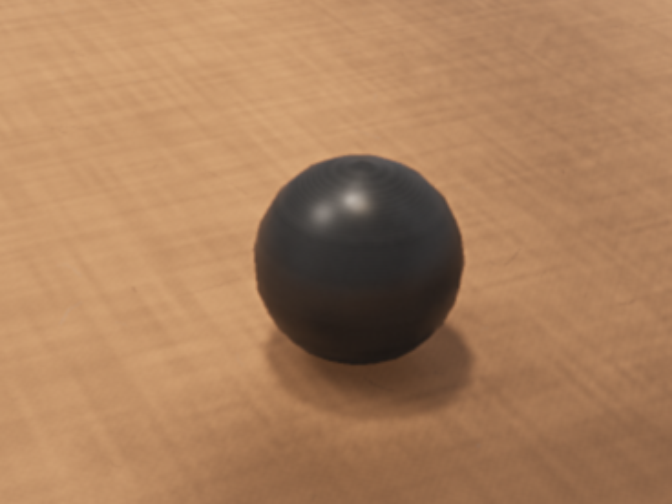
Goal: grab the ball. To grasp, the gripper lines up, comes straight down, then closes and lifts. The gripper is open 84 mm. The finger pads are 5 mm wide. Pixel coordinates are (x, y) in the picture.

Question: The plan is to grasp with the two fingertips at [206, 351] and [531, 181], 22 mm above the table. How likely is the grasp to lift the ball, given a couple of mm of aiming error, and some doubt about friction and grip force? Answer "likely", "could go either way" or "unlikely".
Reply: likely
